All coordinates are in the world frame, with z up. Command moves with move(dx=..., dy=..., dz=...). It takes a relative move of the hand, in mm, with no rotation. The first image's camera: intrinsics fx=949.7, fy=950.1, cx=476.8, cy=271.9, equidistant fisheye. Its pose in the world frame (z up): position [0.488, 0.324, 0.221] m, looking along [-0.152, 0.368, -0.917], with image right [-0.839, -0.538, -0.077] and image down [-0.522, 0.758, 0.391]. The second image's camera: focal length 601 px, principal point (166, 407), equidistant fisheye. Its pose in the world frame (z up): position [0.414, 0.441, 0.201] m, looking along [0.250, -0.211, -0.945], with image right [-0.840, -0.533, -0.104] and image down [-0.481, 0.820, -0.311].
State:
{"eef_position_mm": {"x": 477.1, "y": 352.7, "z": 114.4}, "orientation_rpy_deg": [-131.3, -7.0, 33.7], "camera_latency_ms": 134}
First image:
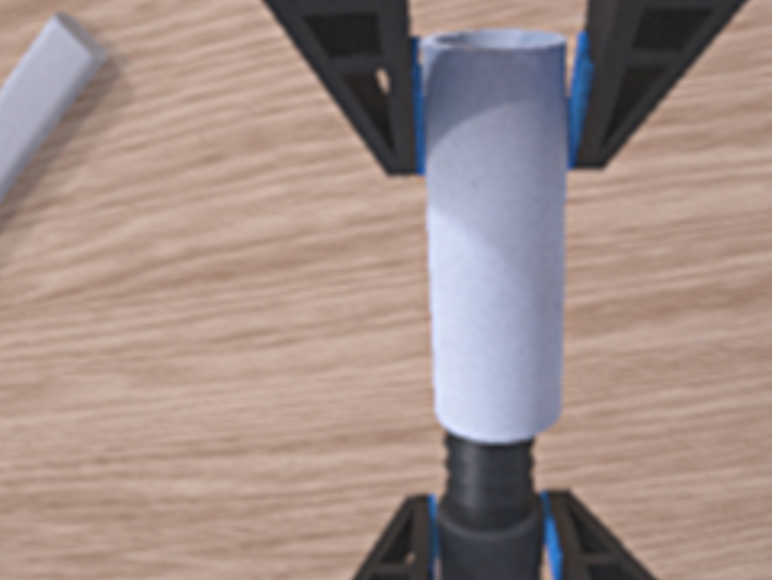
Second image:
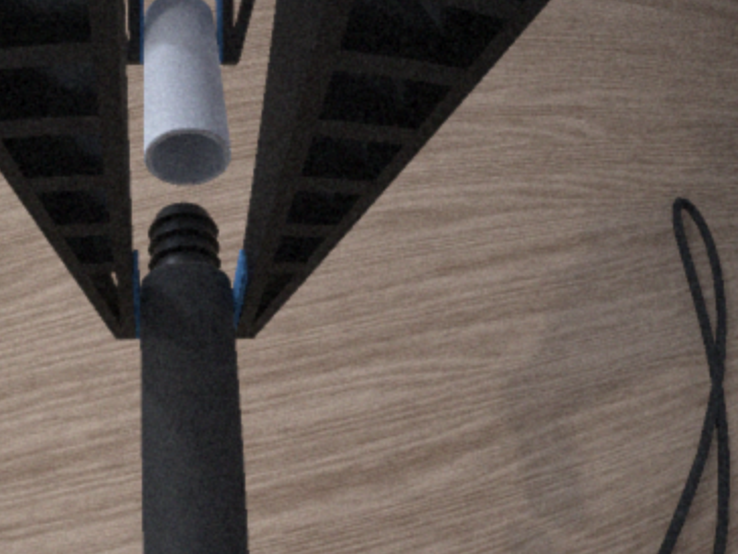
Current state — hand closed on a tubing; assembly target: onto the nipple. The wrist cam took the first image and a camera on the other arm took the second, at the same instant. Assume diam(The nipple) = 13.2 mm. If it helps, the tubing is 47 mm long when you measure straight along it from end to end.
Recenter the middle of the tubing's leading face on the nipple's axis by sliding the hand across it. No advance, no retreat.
move(dx=1.5, dy=1.2, dz=-9.2)
